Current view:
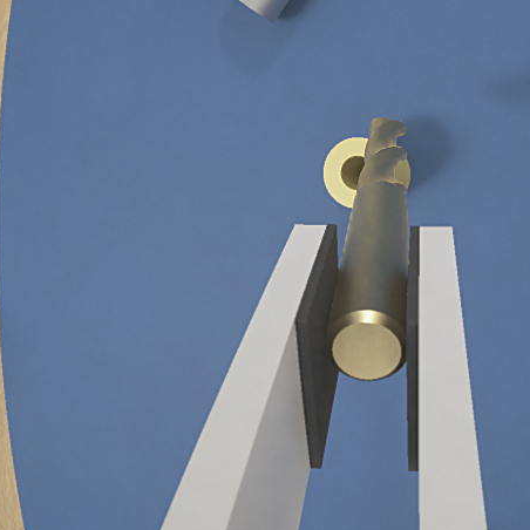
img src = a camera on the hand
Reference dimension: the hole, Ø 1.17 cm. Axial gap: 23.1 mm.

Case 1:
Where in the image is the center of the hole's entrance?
(357, 172)

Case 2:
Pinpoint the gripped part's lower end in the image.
(388, 126)

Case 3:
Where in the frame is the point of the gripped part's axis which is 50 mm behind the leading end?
(383, 178)

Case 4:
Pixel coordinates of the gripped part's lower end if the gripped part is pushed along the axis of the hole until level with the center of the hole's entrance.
(403, 132)

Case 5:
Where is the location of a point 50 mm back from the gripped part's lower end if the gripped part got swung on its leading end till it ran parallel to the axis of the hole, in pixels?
(341, 108)

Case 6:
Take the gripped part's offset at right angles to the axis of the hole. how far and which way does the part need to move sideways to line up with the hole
16 mm left

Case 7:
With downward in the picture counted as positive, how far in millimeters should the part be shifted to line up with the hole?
+13 mm

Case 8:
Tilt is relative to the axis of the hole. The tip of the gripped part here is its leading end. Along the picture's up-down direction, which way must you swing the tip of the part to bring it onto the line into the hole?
Downward

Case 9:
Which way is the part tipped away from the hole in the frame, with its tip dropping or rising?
rising

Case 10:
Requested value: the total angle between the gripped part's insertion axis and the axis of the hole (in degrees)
21°
